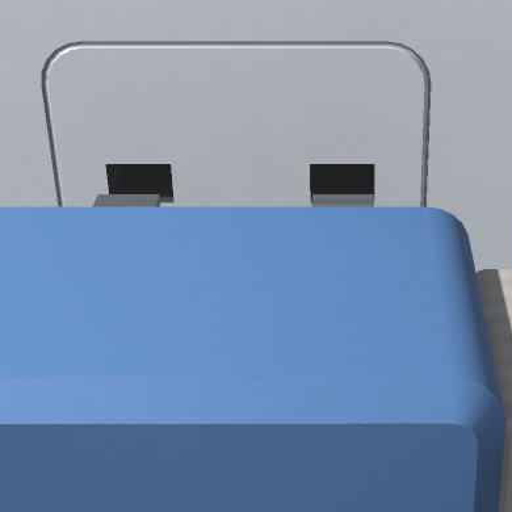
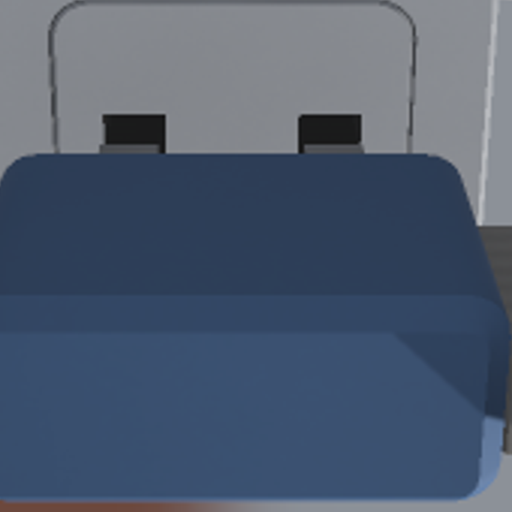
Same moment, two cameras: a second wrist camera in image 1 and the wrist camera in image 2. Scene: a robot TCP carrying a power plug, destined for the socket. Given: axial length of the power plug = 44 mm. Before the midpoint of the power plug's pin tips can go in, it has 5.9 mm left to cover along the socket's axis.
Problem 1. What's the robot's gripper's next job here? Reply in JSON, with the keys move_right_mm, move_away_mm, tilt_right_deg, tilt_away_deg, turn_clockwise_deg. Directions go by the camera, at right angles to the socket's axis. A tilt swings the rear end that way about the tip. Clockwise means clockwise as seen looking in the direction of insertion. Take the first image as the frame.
{"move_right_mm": -0.1, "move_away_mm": 0.1, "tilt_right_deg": 0, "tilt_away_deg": 0, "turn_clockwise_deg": 0}
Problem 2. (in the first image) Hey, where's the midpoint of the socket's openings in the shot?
[241, 183]
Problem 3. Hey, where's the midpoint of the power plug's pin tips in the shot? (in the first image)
[237, 209]
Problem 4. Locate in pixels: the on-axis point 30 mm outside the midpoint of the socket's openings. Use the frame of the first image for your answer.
[210, 345]
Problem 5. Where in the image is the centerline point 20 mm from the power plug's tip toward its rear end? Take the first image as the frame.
[216, 316]
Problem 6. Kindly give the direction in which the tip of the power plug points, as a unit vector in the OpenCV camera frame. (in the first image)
[0.00, -0.46, 0.89]
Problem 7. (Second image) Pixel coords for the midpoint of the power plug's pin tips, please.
[231, 158]
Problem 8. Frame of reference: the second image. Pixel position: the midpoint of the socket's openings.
[232, 133]
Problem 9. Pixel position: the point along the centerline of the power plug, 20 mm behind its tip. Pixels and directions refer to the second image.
[231, 255]
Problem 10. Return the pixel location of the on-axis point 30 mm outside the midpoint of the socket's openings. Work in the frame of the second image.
[232, 276]
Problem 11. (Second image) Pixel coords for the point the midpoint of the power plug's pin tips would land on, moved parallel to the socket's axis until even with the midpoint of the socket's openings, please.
[231, 134]
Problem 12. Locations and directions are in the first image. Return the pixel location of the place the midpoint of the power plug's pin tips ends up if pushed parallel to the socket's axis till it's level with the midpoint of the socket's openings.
[242, 183]
